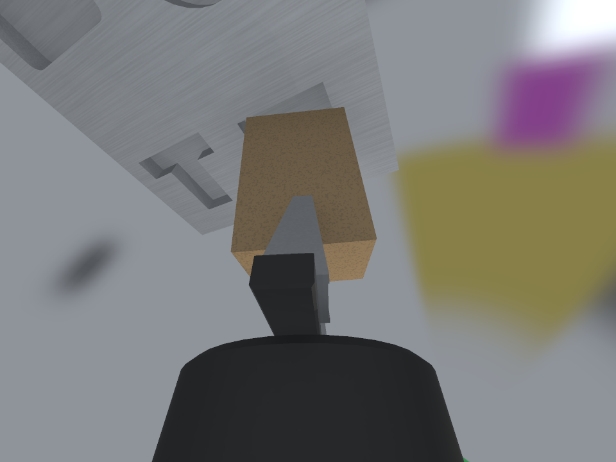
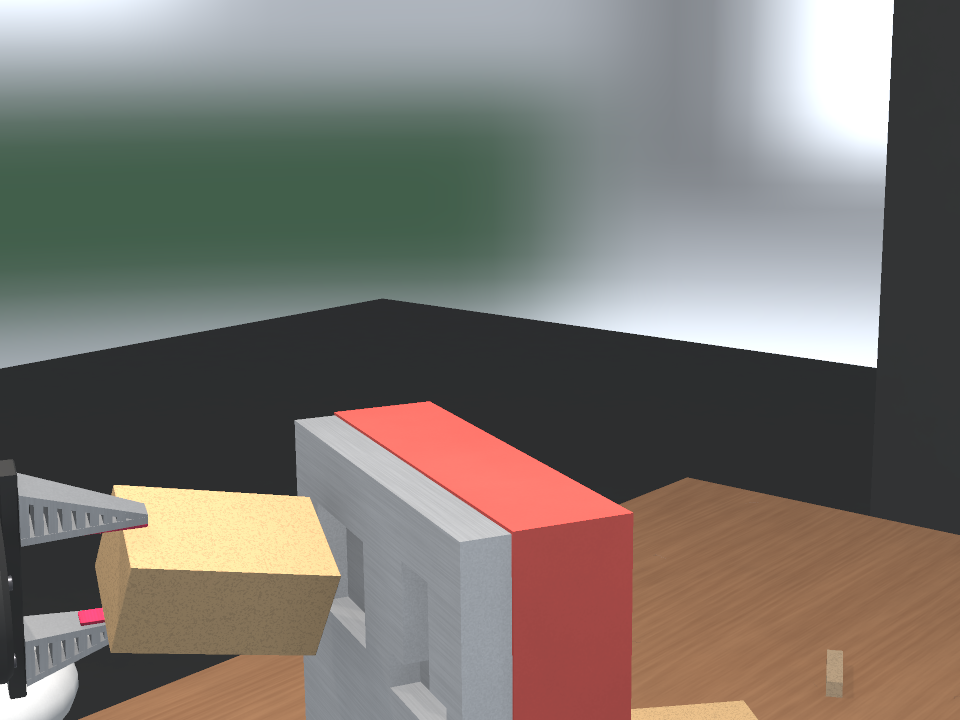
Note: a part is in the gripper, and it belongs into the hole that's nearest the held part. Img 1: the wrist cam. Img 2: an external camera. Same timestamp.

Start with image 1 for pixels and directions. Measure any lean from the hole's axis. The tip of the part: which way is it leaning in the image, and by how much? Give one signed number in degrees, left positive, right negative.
6°
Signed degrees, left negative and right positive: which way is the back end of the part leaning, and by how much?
+6°
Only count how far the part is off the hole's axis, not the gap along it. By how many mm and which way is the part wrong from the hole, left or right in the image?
3 mm right
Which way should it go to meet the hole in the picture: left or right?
Left
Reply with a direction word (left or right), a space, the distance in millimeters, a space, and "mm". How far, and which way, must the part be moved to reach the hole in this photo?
left 3 mm
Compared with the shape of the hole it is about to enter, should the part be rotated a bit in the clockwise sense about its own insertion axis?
No
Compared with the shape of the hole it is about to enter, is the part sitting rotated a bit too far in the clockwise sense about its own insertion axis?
Yes
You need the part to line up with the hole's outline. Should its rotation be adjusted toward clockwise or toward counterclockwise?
It should be adjusted toward counterclockwise.
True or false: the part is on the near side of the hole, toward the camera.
True
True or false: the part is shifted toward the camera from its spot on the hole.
True
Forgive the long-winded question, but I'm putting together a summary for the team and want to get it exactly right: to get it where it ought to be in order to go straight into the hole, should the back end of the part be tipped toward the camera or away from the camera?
Toward
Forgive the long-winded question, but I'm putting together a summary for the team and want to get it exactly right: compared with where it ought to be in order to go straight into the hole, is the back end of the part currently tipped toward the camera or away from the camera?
Away
